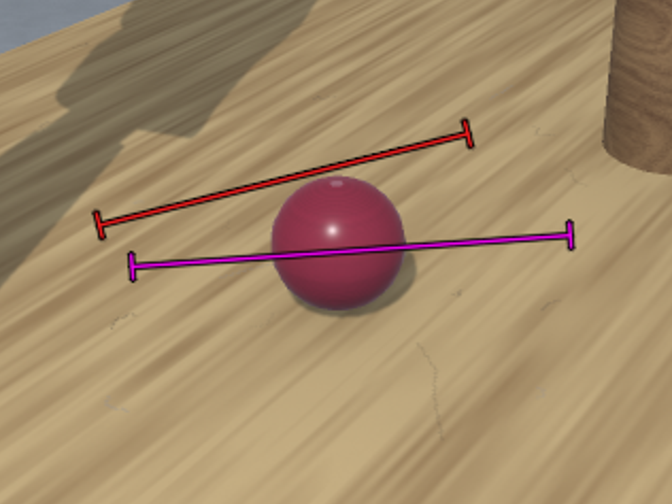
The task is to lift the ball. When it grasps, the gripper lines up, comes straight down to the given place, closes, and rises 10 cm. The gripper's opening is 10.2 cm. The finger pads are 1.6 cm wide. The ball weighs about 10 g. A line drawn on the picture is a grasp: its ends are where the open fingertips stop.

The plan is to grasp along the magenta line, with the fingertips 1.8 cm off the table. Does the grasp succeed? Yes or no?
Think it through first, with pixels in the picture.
Open fingertips: (132, 266) and (570, 235)
Way in: clear.
The fingers overlap it by 1.4 cm from their tips.
Width at the pads: 3.0 cm
Once gripped, the pads press on it about 10° from head-on.
Weight: about 10 g
Center of mass: (338, 243), 0.7 cm horizontally from the middle of where it's gripped
The pads can hold that.
Answer: Yes
